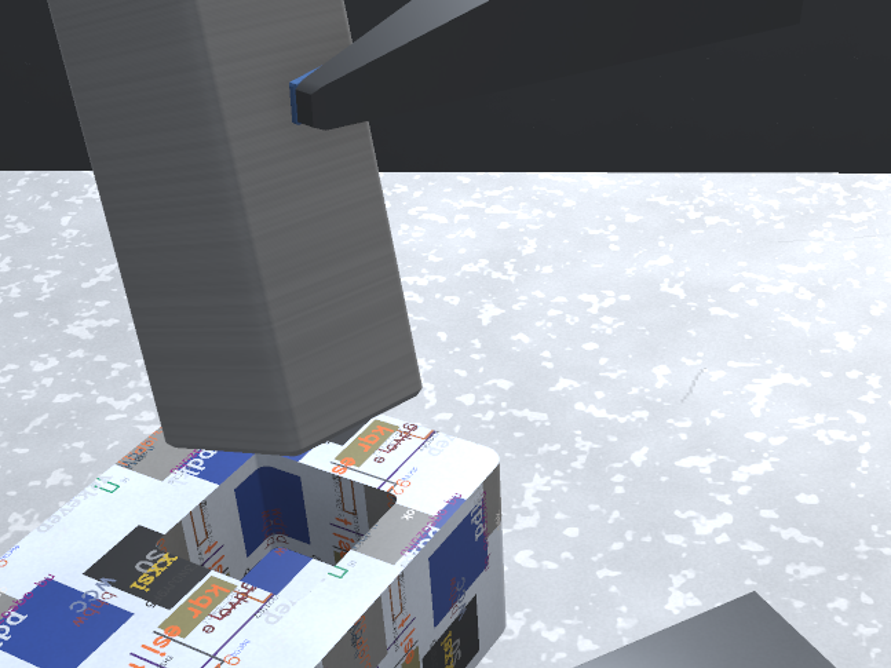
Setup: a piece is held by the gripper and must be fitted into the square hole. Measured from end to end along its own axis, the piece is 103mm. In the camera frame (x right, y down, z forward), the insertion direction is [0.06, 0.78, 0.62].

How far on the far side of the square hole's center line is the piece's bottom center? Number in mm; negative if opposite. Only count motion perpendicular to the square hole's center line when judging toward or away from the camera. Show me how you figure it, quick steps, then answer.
Bottom at (296, 420), square hole at (278, 521)
Gap along the axis ≈ 26.4 mm
Pushed straight in, it lands at (313, 535)
Its miss has a component of 20.0 px to the near side
Scale that way ≈ 3.34 px/mm
Offset = 20.0 / 3.34 = 6.0 mm
So: -6.0
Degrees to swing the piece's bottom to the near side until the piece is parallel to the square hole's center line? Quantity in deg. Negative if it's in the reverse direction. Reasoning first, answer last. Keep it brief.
If it were straight, the piece would be seen about 55° from end-on
It's seen about 75° from end-on
Its top leans 75 - 55 = 20° to the far side, so its bottom points to the near side
So: -20
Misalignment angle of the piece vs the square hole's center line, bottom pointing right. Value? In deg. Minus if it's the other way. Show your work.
Bottom at (296, 420)
50 mm back along its center line: (228, 133)
If it were straight, that would be at (256, 156)
The difference has a component of 24.0 px left
At about 6.33 px/mm, that's 24.0 / 6.33 = 3.8 mm
Its top leans asin(3.8 / 50) = 4° that way, so its bottom points right
So: +4
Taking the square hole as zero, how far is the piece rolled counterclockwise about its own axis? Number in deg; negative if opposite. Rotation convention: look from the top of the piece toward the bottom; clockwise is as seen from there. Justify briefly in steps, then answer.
Across its bottom, its midline runs from (231, 451) to (355, 392)
Matched to the square hole, that would run from (237, 452) to (348, 392)
So it's rolled about 6° clockwise
So: -6
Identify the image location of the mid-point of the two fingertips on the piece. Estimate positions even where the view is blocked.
(199, 72)
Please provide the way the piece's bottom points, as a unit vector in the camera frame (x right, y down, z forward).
[0.19, 0.93, 0.32]
